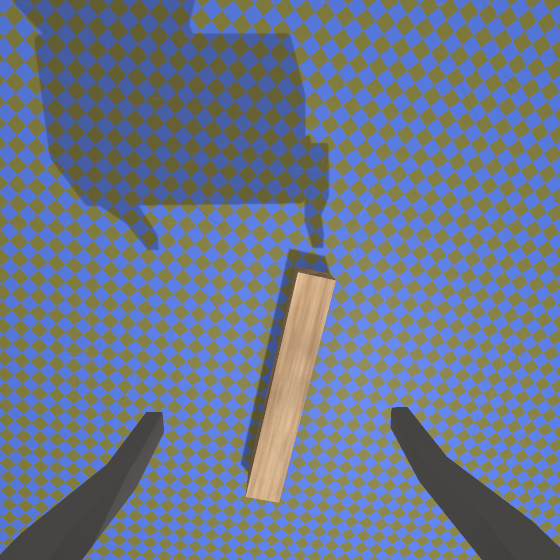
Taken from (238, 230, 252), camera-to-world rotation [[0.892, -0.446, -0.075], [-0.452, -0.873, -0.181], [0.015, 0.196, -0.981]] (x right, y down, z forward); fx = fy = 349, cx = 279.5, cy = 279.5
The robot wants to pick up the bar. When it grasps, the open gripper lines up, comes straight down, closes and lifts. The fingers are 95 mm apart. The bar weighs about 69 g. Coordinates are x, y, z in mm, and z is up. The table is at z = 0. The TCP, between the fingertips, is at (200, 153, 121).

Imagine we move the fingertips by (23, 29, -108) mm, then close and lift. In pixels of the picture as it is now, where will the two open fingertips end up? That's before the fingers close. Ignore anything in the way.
(219, 283) and (355, 281)

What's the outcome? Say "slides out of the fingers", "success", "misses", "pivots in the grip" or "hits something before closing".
success

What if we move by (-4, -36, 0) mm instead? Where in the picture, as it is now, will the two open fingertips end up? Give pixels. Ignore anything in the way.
(198, 492) and (415, 487)

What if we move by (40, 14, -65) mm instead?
(245, 307) and (407, 305)

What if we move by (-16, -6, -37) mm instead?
(165, 402) and (345, 398)

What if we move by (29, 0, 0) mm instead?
(224, 392) and (455, 388)

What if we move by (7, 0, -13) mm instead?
(184, 399) and (395, 395)

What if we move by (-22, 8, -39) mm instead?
(141, 384) and (322, 381)

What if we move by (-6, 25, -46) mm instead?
(156, 336) and (333, 333)
